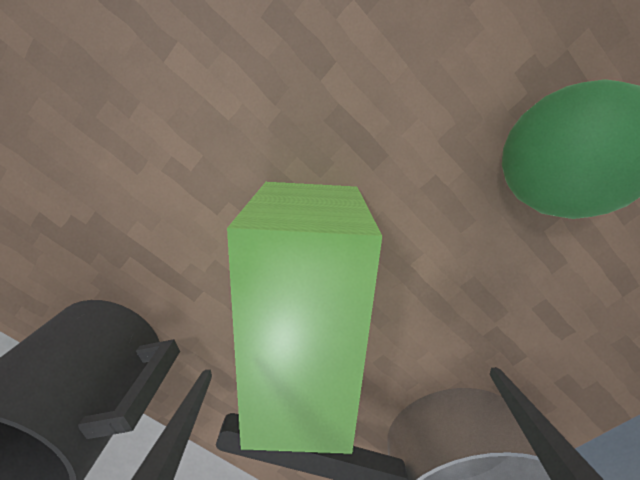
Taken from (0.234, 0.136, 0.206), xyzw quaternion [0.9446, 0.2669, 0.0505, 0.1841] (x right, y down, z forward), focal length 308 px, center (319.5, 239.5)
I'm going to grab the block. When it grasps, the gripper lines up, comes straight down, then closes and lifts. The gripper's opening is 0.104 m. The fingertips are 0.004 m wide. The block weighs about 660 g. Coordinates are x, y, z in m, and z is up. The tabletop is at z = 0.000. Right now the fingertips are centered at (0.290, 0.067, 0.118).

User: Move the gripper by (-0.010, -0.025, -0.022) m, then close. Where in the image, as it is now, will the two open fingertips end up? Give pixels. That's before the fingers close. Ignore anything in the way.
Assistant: (184, 361) and (411, 359)

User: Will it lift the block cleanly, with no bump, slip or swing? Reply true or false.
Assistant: false

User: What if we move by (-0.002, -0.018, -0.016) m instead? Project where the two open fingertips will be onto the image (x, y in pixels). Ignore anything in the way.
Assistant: (202, 369) and (439, 367)

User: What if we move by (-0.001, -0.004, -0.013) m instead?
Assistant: (215, 353) and (464, 351)

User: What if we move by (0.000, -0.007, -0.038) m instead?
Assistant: (231, 321) and (441, 319)
